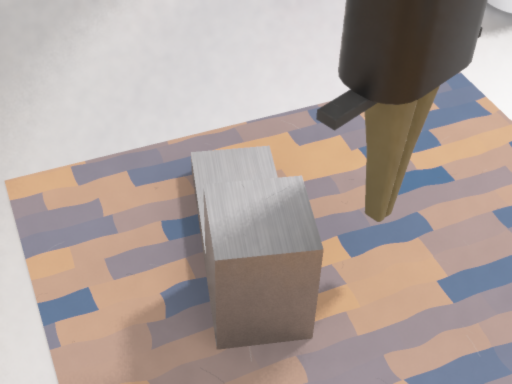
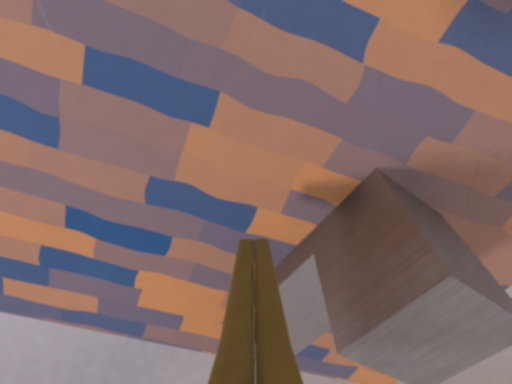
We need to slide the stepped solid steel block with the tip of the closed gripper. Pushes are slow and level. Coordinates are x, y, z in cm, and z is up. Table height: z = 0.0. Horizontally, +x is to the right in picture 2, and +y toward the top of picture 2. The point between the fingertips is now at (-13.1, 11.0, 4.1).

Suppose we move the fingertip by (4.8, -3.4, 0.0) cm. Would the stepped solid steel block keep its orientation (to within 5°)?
Yes
